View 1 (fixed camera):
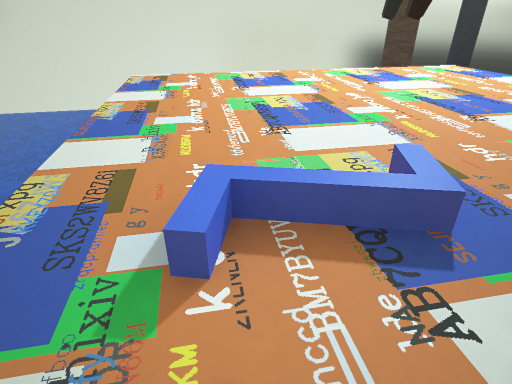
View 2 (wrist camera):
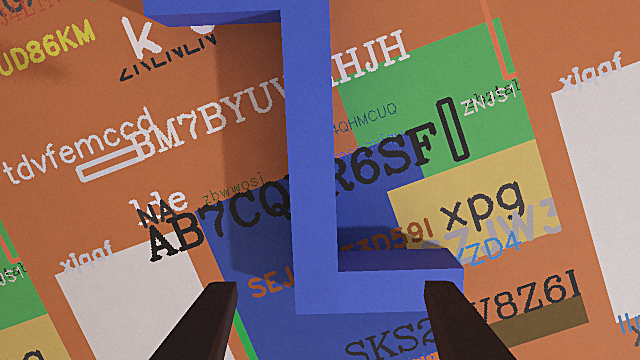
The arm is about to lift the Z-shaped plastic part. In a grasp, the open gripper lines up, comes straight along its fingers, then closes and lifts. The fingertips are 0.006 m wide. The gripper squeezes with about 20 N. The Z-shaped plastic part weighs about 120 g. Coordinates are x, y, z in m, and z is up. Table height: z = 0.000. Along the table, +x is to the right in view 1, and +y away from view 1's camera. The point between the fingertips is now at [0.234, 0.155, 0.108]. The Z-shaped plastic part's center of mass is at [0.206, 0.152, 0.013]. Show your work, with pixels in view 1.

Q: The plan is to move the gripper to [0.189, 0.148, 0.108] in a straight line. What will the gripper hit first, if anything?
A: Path of the gripper's tip: [397, 18] to [305, 18]
Height above the table: 0.108 m to 0.108 m
Nothing is in the way.
Answer: Nothing
